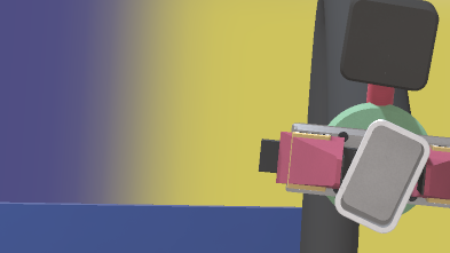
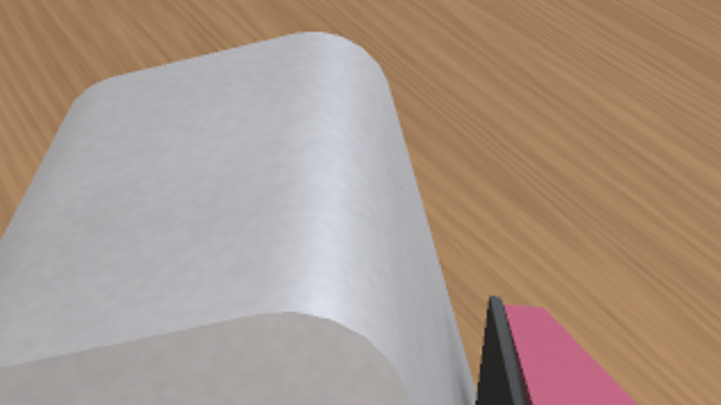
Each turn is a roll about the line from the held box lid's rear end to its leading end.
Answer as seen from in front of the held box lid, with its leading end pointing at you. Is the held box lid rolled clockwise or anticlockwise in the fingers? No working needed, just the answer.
Clockwise
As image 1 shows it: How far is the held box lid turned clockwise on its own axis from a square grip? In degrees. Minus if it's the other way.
19.7
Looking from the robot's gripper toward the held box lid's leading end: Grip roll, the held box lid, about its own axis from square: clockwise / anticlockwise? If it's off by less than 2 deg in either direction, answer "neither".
Anticlockwise
